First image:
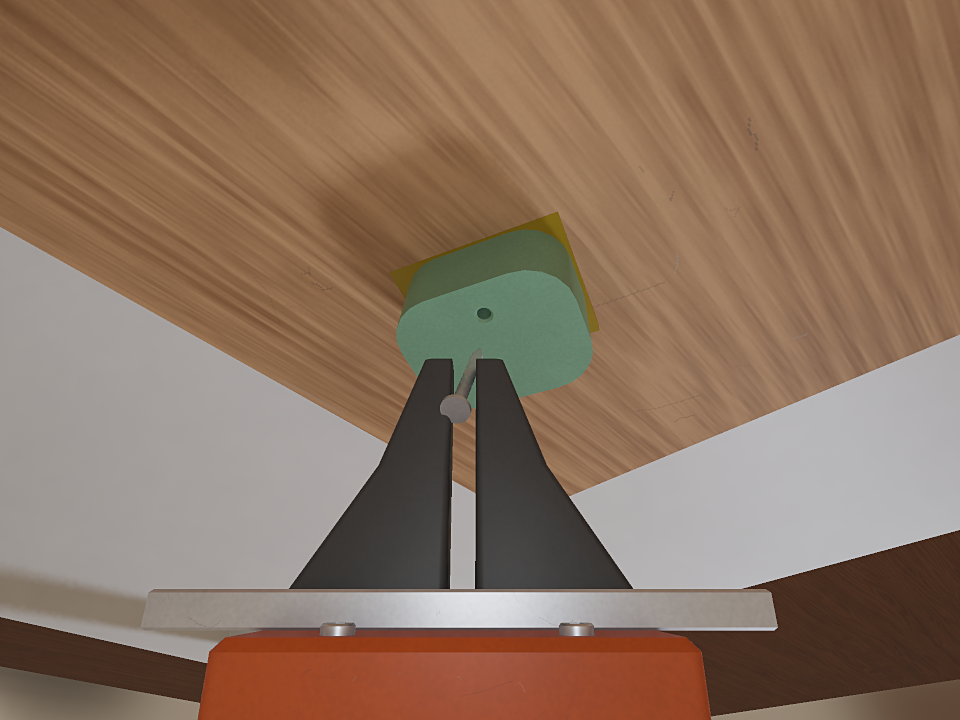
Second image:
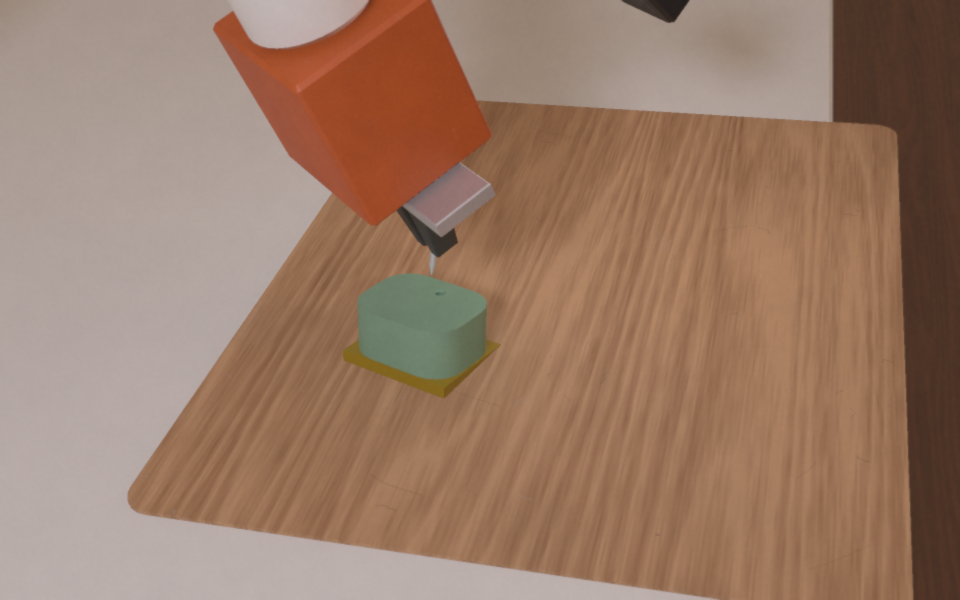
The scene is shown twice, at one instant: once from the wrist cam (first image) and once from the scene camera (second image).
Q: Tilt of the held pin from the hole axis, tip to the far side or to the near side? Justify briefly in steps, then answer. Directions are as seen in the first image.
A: If it were straight, the held pin would be seen about 39° from end-on
It's seen about 29° from end-on
Its rear end leans 39 - 29 = 10° to the near side, so its tip points to the far side
So: Far side
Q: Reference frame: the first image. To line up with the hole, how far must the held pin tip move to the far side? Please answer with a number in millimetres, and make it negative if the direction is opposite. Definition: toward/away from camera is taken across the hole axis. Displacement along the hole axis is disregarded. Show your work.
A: The first image: tip at (480, 348), hole at (483, 315)
The second image: tip at (431, 275), hole at (439, 292)
Let g be the gap along the axis, d the offset away from the first image's camera, and s the offset to the right in the first image
s ≈ -0.1 mm
In the first image it looks 7.8 mm out along the axis: 0.58 g + 0.82 d = 7.8
In the second image it looks 6.7 mm out along the axis: 0.88 g - 0.22 d - 0.42 s = 6.7
Solving: g = 8.4 mm, d = 3.5 mm
So: -3.5
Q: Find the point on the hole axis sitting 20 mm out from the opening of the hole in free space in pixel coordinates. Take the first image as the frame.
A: (478, 369)
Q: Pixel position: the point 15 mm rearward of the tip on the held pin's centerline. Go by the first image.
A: (467, 380)
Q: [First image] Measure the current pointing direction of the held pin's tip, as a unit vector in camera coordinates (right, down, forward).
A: [0.19, -0.47, 0.86]
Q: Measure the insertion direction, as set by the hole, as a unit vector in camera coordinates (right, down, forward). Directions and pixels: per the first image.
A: [0.06, -0.64, 0.77]
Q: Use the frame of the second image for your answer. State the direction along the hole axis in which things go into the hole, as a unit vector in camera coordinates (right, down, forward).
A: [-0.02, 0.88, 0.48]
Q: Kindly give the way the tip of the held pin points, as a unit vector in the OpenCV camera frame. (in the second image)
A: [-0.11, 0.96, 0.27]
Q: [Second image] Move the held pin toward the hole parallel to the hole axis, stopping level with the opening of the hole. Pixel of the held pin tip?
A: (431, 294)
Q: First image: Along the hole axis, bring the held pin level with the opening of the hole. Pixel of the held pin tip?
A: (482, 326)
